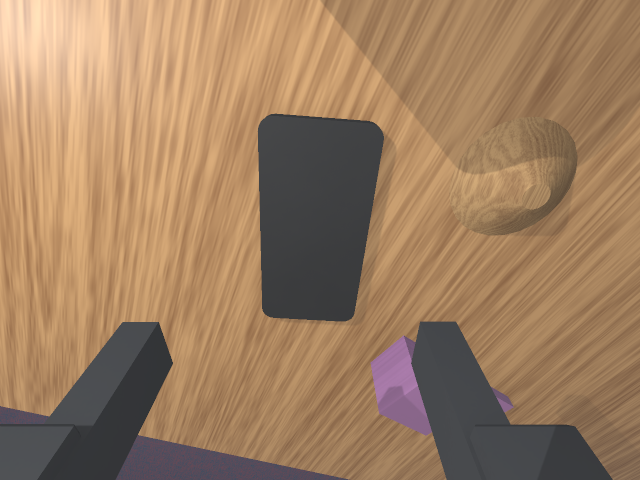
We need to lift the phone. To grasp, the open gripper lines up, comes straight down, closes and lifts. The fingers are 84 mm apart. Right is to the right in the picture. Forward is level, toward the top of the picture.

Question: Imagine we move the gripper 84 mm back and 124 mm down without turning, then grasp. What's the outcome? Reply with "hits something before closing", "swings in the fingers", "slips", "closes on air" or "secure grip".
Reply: secure grip

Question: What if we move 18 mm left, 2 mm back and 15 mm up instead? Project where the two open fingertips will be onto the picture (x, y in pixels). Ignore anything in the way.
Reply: (86, 389) and (367, 389)

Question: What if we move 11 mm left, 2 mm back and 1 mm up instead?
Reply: (133, 350) and (382, 350)
